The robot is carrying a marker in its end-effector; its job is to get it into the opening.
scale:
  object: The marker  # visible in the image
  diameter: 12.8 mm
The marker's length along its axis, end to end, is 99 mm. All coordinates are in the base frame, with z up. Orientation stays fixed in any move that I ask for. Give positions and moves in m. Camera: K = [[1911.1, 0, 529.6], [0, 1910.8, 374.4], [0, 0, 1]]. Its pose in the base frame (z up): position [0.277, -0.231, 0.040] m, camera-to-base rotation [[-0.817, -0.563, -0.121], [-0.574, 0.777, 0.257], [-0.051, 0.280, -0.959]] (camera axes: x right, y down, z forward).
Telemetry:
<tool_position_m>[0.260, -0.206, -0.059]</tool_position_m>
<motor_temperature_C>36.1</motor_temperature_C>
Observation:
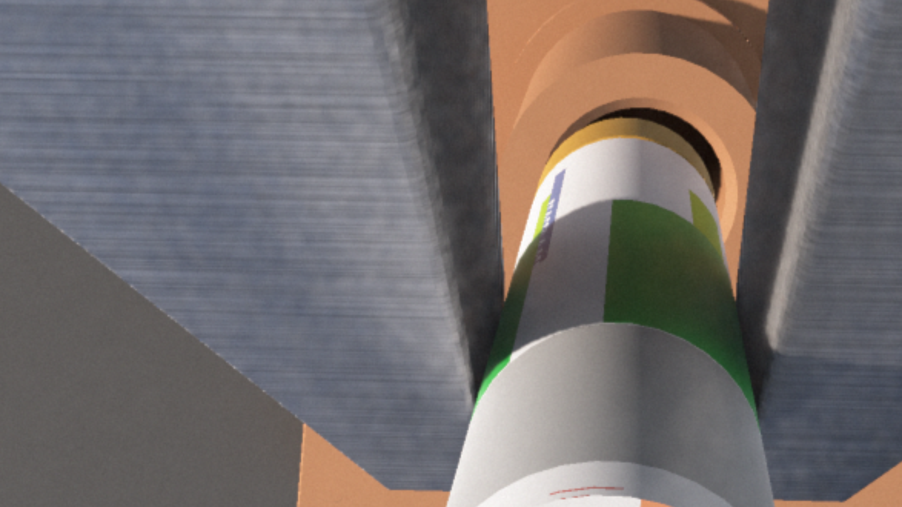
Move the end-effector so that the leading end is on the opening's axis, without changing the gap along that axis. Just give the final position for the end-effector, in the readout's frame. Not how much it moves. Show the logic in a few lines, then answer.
Now at [0.260, -0.206, -0.059]
Move by [-0.002, 0.001, 0.000]
x: 0.260 - 0.002 = 0.258
y: -0.206 + 0.001 = -0.205
z: -0.059 + 0.000 = -0.059
Answer: [0.258, -0.205, -0.059]
